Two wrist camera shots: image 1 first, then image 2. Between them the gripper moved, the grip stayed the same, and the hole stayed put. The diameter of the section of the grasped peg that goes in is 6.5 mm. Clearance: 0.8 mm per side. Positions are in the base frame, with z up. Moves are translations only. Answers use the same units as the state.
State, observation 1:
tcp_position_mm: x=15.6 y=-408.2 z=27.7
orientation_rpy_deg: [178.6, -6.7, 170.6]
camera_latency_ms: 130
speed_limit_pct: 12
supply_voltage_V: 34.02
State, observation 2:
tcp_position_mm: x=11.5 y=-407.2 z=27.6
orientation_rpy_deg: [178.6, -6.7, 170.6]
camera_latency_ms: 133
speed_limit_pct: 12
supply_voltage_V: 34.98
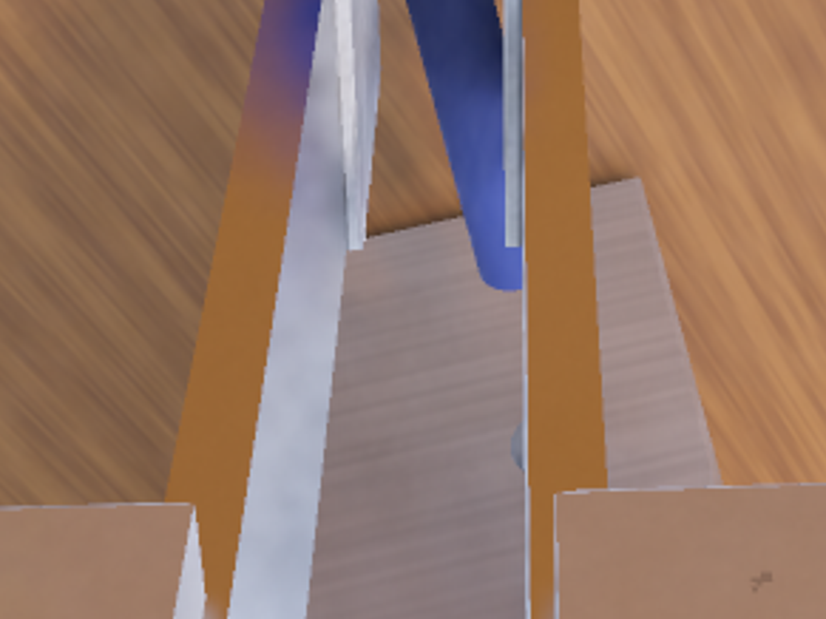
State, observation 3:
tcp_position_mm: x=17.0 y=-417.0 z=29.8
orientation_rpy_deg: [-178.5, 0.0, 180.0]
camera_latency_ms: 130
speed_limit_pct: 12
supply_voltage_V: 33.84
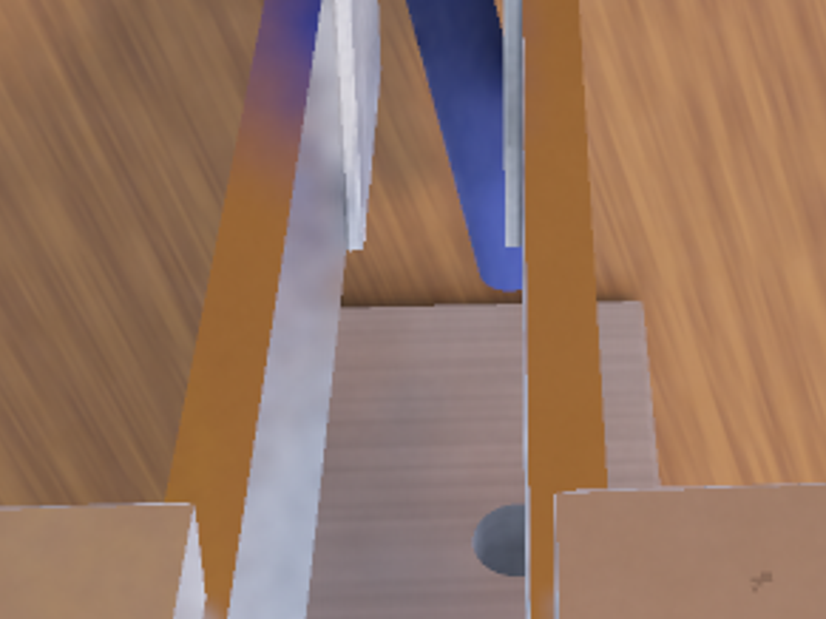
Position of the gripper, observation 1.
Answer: x=15.6 y=-408.2 z=27.7
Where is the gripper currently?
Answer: x=17.0 y=-417.0 z=29.8
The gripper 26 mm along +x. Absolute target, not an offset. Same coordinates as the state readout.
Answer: x=43.0 y=-417.0 z=29.8
